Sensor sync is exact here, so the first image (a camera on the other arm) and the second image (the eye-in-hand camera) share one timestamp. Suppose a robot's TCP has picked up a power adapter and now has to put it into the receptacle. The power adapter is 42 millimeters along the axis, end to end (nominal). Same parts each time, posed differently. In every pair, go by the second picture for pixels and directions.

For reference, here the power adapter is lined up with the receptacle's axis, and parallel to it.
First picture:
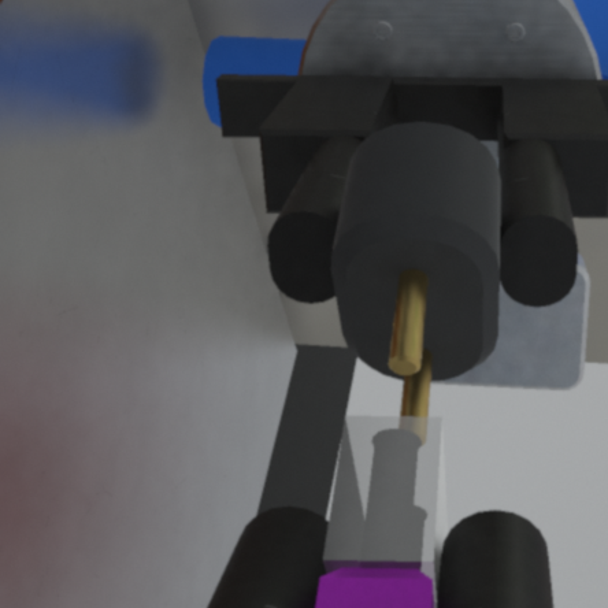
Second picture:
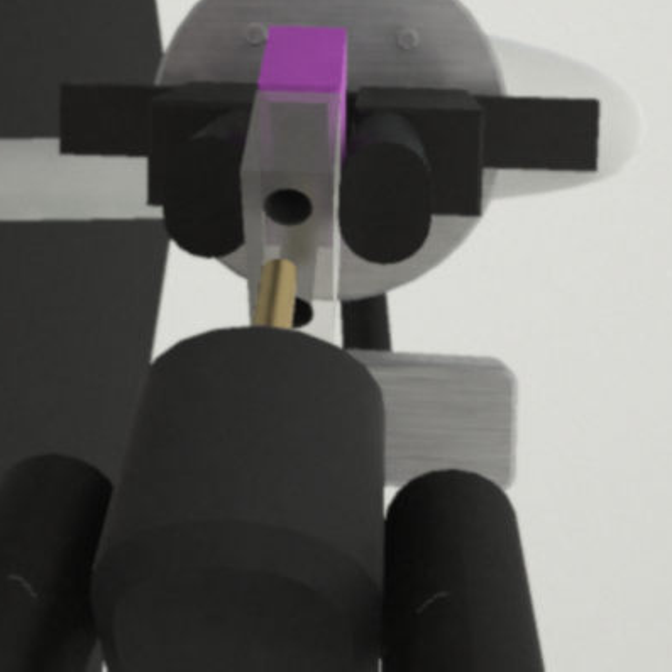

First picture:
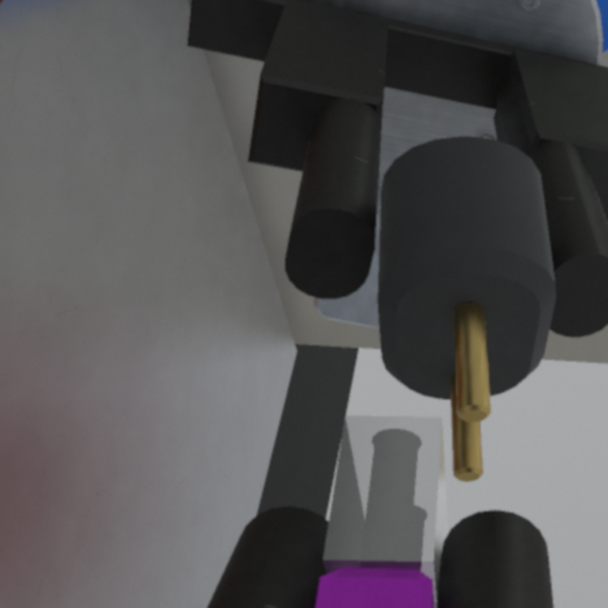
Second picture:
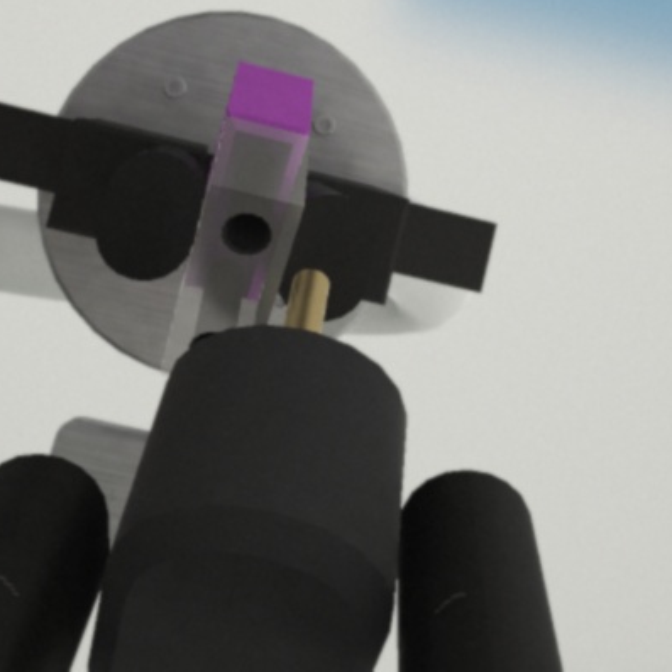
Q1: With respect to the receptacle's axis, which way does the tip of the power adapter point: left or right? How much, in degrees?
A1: Right, 5°
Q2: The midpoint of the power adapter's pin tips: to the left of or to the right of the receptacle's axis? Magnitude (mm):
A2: Right, 9.0 mm
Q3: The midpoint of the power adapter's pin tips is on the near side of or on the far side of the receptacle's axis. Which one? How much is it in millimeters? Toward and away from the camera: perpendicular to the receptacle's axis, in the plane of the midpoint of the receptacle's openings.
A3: Far side, 1.8 mm
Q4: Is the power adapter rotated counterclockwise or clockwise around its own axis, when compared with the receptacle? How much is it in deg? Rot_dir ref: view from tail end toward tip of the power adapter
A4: Counterclockwise, 3°
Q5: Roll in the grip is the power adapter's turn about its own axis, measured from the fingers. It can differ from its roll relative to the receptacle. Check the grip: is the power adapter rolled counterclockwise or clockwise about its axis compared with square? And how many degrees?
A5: Clockwise, 12°

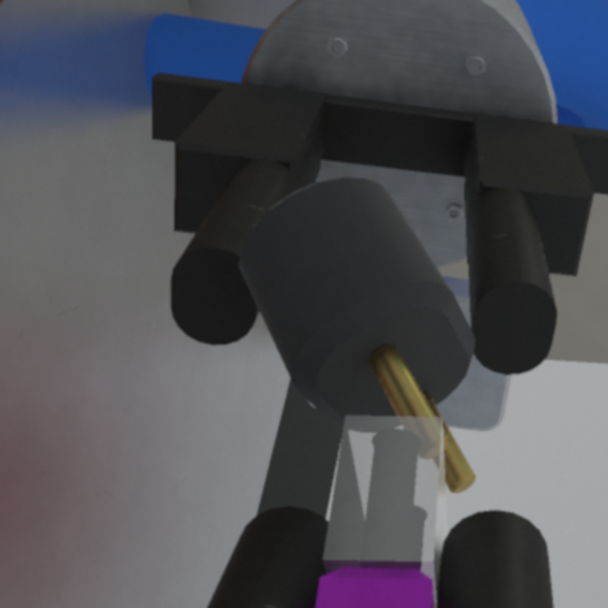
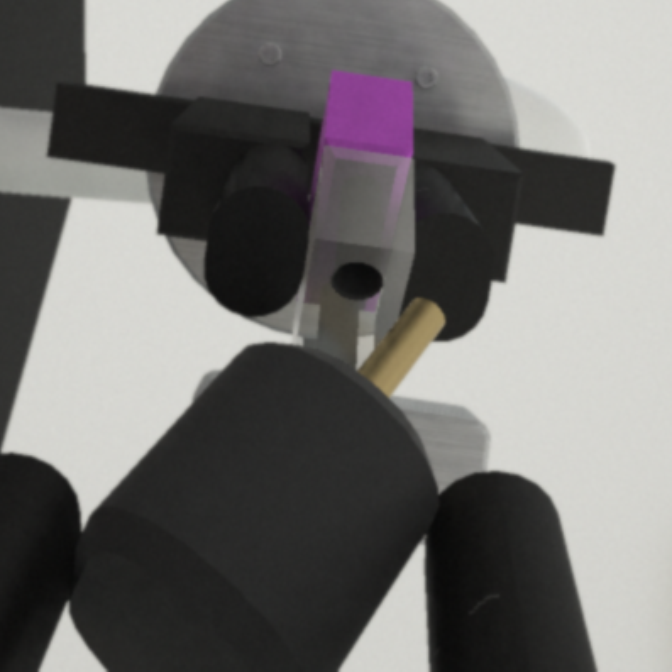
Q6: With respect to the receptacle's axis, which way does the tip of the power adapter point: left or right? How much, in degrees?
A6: Right, 31°
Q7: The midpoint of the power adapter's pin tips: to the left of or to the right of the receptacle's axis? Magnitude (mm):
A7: Right, 6.8 mm
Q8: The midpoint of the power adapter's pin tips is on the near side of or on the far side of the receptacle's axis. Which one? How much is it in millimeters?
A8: Near side, 2.4 mm
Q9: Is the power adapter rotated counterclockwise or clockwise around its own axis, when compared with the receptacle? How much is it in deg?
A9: Clockwise, 14°
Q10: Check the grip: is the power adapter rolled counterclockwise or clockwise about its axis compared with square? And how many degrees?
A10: Clockwise, 21°

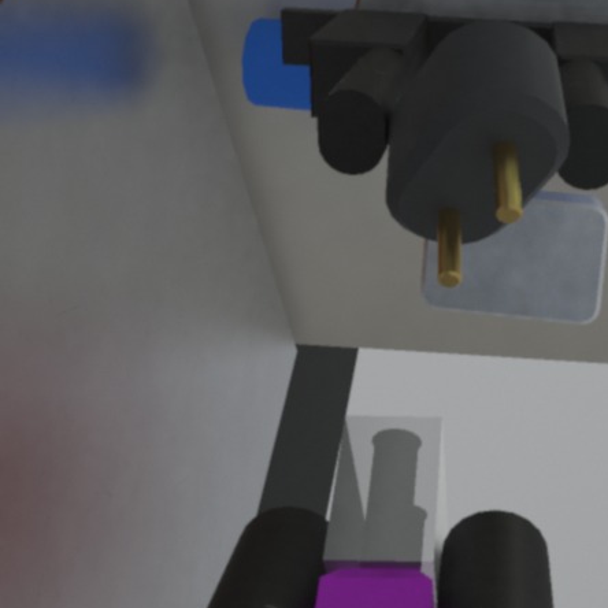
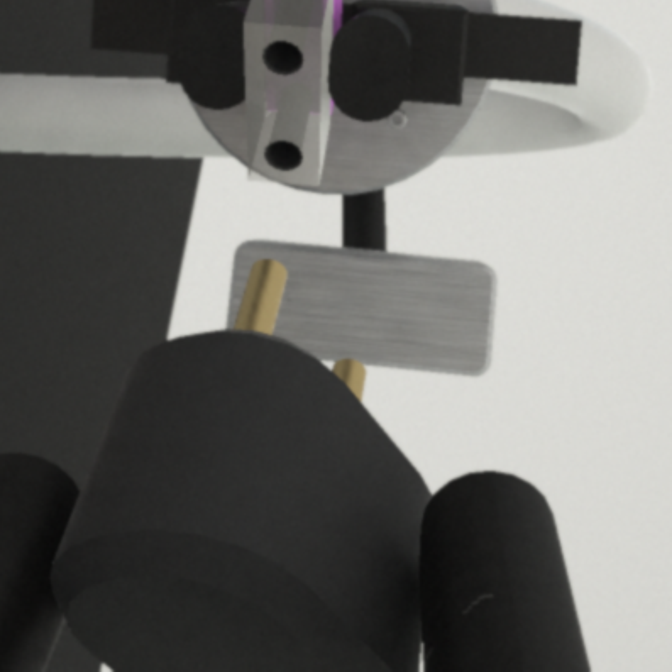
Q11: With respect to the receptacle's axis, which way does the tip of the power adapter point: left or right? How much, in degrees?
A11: Right, 3°
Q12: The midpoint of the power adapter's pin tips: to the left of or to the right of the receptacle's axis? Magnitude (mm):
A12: Right, 9.4 mm
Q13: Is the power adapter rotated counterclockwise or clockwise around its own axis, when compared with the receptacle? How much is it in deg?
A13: Counterclockwise, 32°
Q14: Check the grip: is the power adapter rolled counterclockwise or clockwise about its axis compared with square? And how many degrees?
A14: Counterclockwise, 31°

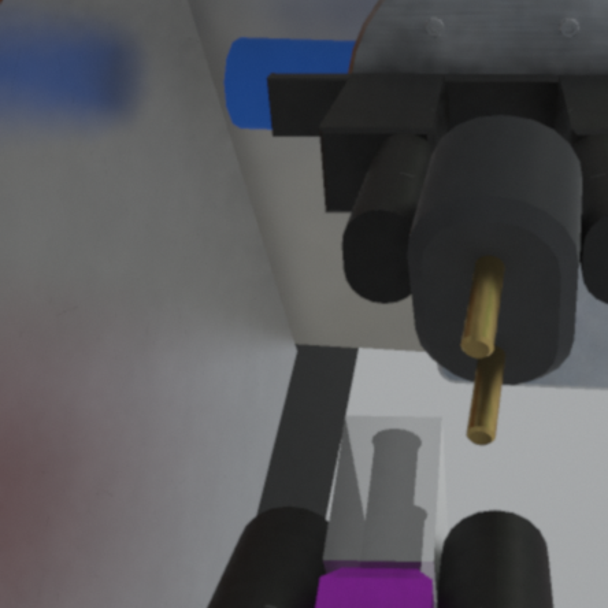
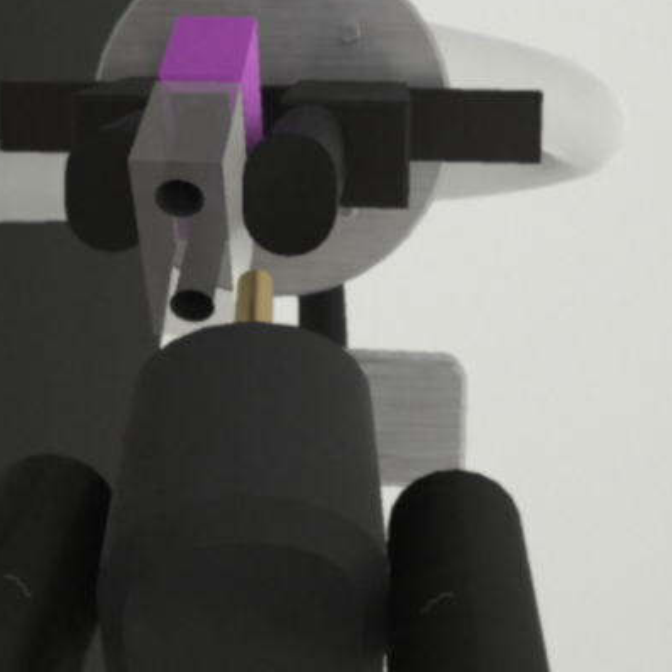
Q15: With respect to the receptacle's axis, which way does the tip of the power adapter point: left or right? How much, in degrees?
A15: Left, 4°
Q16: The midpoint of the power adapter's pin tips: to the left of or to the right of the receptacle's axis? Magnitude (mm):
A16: Right, 10.9 mm
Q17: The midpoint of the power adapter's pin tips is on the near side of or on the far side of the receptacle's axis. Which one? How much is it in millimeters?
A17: Far side, 2.7 mm
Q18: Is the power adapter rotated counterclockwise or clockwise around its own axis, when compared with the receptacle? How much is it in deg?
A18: Clockwise, 2°
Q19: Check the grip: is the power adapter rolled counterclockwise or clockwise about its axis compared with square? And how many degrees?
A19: Clockwise, 1°
